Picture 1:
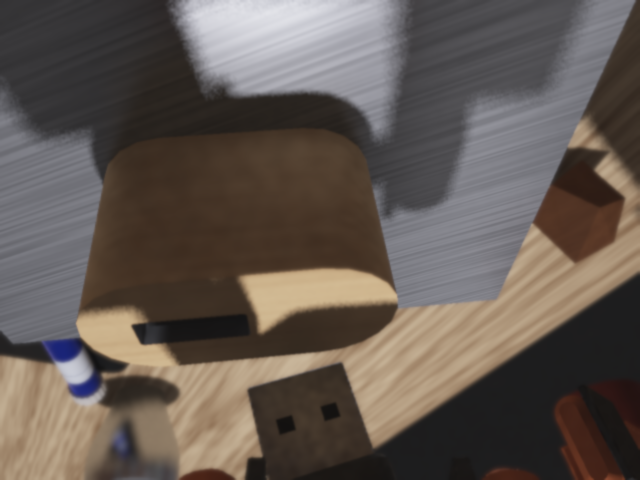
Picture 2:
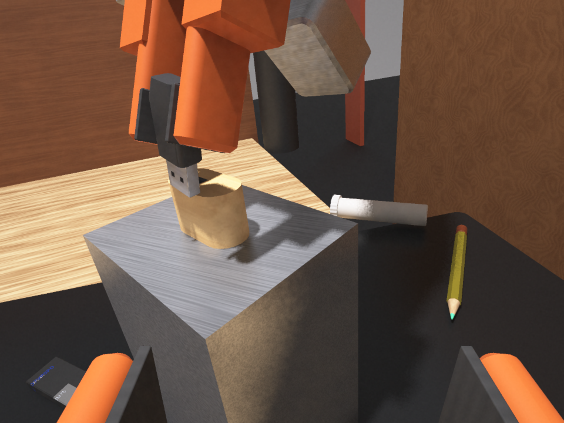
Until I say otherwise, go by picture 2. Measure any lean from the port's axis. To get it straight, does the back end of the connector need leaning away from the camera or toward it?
Away from the camera

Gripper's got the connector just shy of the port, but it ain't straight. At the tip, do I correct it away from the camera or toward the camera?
Toward

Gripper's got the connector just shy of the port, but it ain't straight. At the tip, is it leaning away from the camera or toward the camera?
Away

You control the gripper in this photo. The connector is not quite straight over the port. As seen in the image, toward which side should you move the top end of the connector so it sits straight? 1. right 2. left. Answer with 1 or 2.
2

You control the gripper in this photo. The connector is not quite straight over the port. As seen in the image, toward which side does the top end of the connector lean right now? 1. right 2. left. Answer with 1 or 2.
1

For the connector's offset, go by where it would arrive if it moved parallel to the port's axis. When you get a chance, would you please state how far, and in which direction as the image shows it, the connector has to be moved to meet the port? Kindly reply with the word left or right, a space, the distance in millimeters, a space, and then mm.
right 3.9 mm

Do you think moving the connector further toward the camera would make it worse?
Yes

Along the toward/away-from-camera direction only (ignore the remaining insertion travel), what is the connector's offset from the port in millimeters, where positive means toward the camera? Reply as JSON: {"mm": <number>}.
{"mm": 14.4}

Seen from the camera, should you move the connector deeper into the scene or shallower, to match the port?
Deeper
